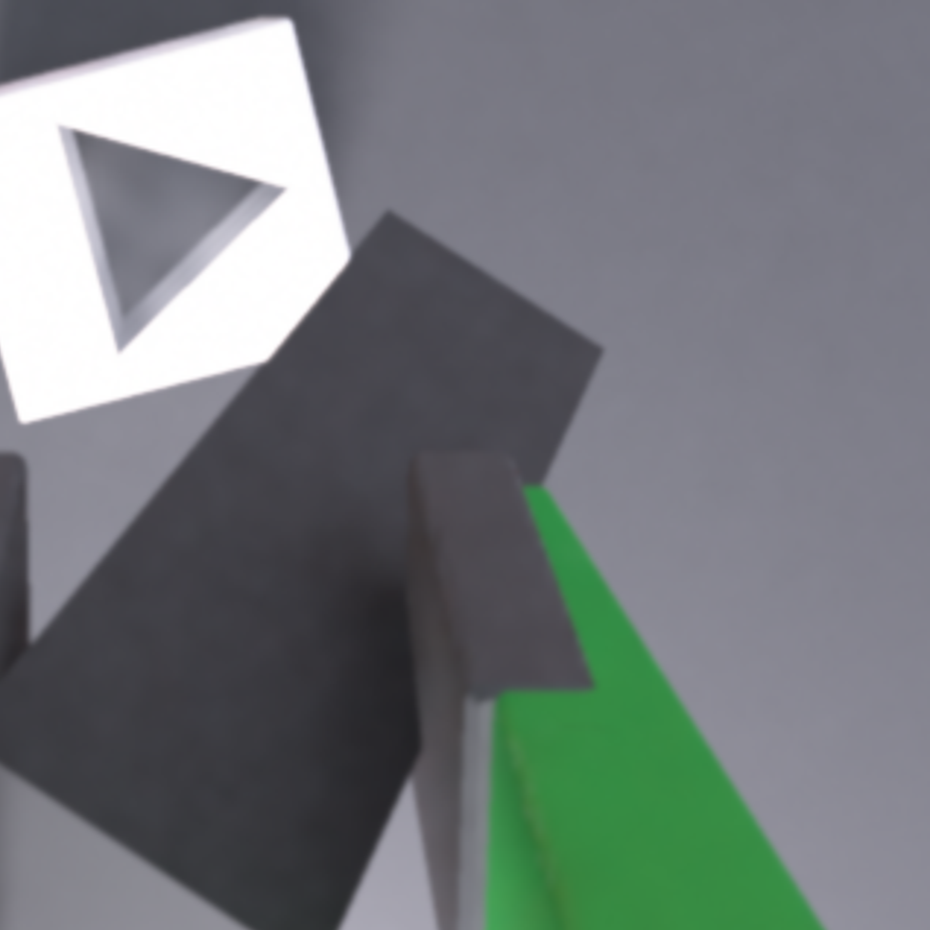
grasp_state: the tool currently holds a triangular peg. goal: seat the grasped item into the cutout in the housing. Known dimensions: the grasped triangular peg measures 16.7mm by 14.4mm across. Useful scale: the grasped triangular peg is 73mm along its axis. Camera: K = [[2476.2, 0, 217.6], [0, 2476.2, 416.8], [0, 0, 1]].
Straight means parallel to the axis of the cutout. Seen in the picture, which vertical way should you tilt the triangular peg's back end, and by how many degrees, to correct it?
Up, 12°
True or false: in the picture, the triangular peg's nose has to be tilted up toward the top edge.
False
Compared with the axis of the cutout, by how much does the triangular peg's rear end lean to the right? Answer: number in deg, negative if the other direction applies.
-18
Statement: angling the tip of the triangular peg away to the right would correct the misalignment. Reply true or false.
false
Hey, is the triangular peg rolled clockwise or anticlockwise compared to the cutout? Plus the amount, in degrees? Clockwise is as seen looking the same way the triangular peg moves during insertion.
Clockwise, 15 deg
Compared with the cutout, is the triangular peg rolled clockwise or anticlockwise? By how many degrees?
Clockwise, 15 deg
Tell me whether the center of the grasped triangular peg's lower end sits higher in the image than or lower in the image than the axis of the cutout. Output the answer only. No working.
Lower
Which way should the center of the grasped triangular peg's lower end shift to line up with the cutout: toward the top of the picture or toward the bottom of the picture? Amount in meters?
Up, 0.0049 m
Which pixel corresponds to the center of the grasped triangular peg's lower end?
(458, 336)
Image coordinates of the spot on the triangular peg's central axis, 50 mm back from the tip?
(244, 676)
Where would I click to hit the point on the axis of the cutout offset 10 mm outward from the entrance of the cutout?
(153, 234)
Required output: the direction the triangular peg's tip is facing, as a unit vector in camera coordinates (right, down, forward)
[0.29, -0.35, 0.89]
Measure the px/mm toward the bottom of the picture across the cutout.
13.0
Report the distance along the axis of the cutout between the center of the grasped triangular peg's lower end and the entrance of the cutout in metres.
Hard to tell from nearly end-on: roughly 0.0170 to 0.0370 m. A look from the side would settle it.
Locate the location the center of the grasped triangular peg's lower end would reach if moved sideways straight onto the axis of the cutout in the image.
(152, 262)
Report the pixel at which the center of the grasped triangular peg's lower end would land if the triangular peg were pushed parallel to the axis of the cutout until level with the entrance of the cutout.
(411, 285)
